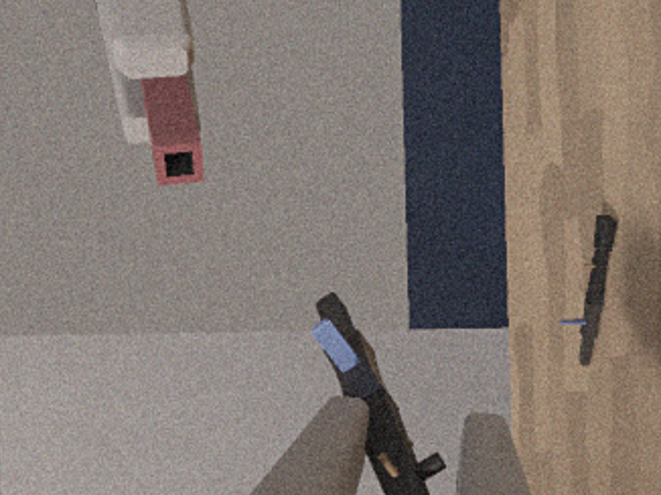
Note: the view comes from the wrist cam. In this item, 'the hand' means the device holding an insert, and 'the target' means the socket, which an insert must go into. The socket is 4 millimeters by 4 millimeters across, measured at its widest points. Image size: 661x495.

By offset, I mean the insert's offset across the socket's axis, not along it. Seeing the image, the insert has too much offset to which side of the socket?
The right
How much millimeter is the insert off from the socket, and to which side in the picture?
16 mm to the right
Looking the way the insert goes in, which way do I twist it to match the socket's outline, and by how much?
Clockwise, 29°
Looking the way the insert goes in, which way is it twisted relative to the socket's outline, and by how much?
Counterclockwise, 29°
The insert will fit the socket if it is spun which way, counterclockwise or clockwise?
clockwise
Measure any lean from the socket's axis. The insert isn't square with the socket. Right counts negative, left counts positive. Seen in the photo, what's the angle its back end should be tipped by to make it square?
3°
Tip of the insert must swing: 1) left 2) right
2
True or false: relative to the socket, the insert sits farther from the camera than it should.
True
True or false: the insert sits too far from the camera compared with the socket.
True
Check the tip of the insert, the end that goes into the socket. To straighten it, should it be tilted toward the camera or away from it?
Toward the camera
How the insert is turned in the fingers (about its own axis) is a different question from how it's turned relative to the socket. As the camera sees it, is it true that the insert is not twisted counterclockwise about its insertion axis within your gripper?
No
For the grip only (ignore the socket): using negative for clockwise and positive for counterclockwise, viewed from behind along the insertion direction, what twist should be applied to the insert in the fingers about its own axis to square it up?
-30°
